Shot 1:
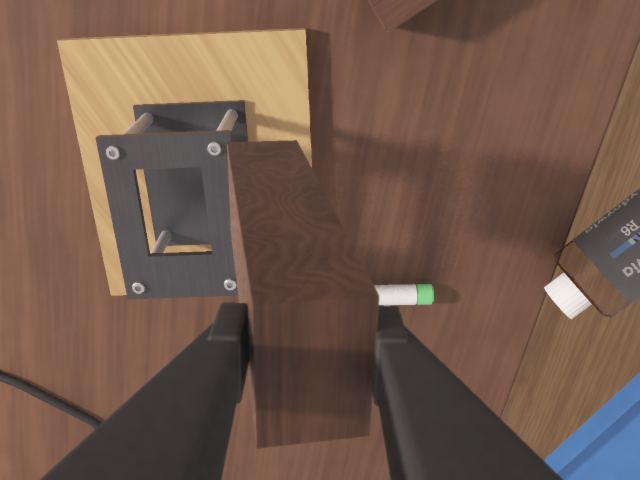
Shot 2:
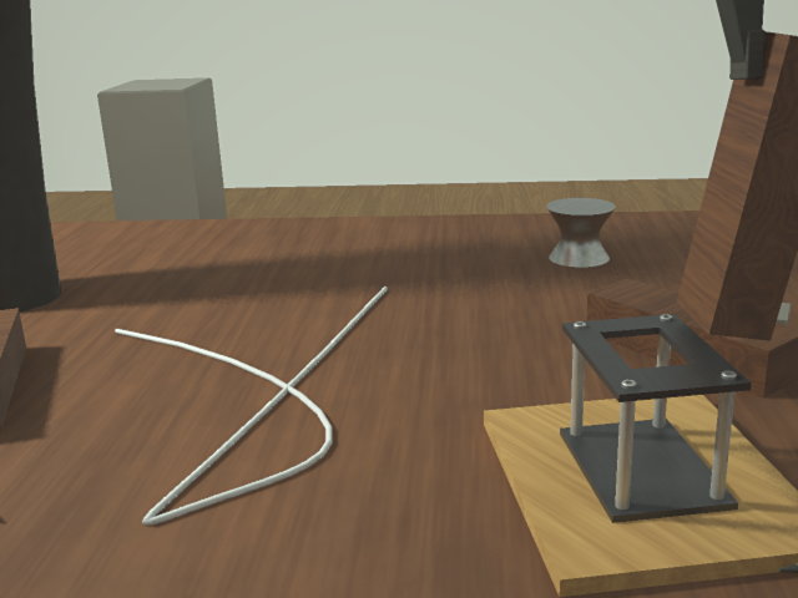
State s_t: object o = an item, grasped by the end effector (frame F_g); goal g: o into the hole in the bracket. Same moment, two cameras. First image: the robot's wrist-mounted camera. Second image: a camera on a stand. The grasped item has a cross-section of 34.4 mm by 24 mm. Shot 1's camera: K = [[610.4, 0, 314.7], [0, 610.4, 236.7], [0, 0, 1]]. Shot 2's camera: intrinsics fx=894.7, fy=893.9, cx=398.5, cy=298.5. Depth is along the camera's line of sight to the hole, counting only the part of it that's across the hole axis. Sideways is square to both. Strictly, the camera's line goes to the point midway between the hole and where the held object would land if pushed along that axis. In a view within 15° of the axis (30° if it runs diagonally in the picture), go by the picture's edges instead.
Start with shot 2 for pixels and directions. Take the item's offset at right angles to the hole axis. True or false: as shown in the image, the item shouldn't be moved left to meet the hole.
False
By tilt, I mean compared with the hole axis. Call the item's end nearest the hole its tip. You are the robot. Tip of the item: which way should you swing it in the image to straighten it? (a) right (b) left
a
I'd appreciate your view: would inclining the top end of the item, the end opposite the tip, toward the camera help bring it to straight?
Yes
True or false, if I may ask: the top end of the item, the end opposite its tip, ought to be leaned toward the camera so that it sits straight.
True
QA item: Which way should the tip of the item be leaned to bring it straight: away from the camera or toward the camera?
The tip should be leaned 4° away from the camera.
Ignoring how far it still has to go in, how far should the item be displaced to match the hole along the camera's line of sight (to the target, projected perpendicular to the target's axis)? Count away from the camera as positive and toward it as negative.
-23.4 mm
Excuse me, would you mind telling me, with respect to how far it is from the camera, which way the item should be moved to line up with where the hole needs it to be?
Nearer the camera
